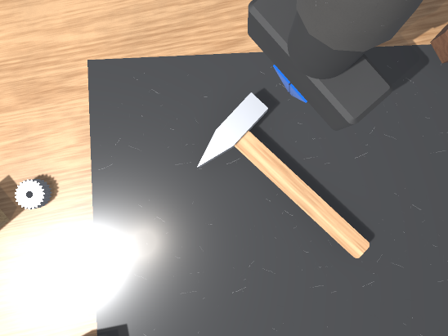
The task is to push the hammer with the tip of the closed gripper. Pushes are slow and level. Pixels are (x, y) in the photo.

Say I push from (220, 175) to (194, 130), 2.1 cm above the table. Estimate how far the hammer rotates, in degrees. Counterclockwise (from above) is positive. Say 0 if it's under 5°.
-36
